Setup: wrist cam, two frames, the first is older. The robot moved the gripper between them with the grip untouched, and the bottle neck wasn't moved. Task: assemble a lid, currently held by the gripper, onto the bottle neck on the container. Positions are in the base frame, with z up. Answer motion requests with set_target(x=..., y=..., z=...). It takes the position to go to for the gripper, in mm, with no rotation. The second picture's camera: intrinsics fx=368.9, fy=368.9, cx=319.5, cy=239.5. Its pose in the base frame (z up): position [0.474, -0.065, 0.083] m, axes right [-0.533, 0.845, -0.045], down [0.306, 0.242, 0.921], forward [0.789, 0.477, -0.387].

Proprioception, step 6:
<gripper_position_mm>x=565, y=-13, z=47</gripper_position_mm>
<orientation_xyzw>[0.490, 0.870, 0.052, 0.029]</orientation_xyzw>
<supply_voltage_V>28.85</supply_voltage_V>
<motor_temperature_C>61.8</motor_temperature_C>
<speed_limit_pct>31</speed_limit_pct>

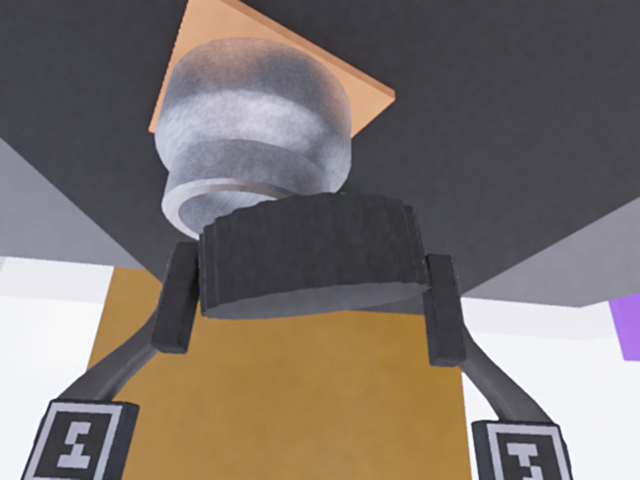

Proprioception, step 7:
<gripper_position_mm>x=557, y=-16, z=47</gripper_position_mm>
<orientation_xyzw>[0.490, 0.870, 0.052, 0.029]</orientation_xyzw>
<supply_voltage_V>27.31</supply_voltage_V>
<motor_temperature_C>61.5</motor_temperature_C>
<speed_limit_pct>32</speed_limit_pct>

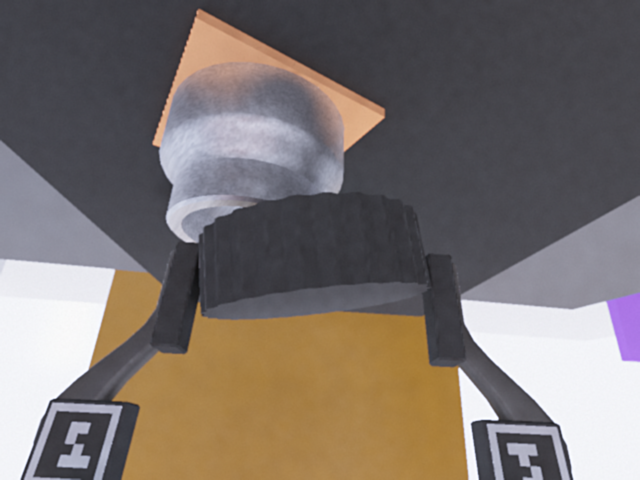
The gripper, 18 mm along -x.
set_target(x=539, y=-16, z=47)
